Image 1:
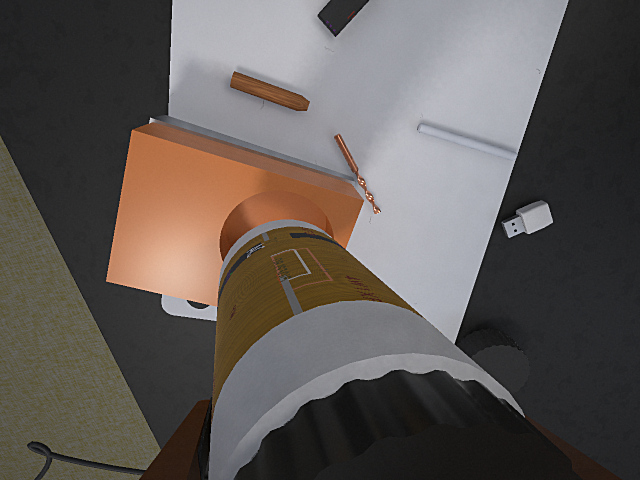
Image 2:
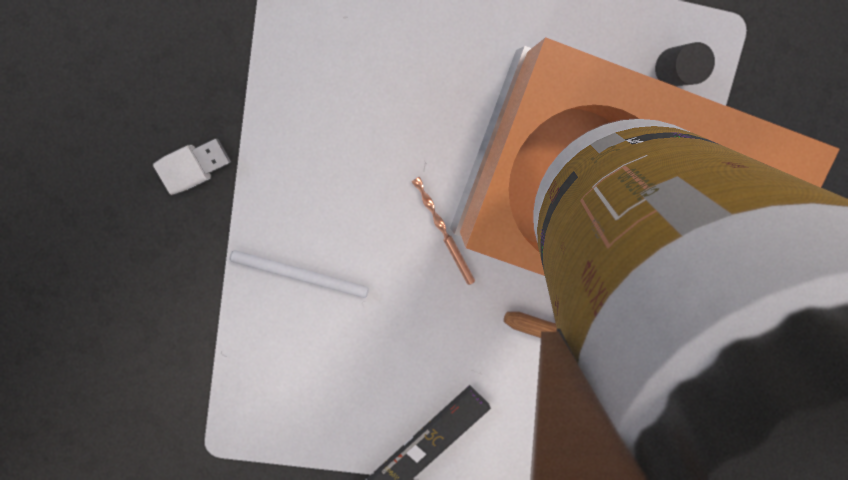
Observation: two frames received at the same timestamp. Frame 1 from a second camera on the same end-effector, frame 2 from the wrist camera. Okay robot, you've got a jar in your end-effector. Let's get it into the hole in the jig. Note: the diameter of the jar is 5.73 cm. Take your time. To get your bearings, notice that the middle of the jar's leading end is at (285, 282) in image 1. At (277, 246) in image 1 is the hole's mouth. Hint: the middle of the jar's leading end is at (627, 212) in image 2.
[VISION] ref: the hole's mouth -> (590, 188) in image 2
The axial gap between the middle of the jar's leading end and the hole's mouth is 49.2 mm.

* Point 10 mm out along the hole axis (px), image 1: (278, 253)
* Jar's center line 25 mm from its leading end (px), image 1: (294, 303)
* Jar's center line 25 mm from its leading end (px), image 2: (648, 238)
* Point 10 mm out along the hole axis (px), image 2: (597, 190)
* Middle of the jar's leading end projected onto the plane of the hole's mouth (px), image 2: (583, 195)
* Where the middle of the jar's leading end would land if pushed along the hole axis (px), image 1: (282, 241)
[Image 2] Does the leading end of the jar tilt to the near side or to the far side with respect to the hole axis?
Far side
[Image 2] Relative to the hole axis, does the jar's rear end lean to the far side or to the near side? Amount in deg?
3° to the near side
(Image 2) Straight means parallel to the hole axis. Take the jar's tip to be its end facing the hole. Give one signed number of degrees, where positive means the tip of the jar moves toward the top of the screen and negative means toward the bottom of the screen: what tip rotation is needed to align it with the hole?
-10
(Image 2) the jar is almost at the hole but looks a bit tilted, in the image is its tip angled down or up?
its tip is angled up.
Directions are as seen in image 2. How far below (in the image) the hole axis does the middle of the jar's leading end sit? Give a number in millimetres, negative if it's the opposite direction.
4
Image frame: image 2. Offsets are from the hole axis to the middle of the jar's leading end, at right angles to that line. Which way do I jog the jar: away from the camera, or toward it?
away
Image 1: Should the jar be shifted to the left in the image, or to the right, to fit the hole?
It should be shifted to the left.
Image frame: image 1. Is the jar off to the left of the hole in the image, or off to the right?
It's off to the right.
